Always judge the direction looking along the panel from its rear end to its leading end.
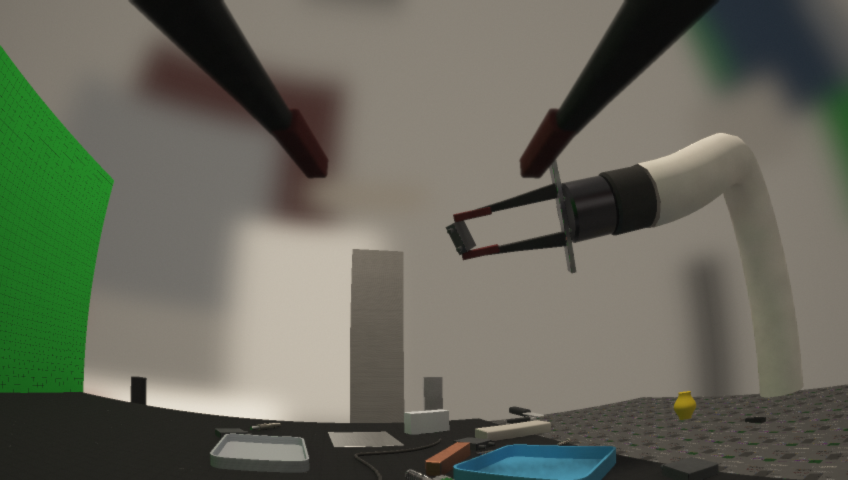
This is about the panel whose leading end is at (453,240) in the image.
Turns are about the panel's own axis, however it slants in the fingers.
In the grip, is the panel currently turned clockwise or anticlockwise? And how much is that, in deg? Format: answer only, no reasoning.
16 degrees clockwise
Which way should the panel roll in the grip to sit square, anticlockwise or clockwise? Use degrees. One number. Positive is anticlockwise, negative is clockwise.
16
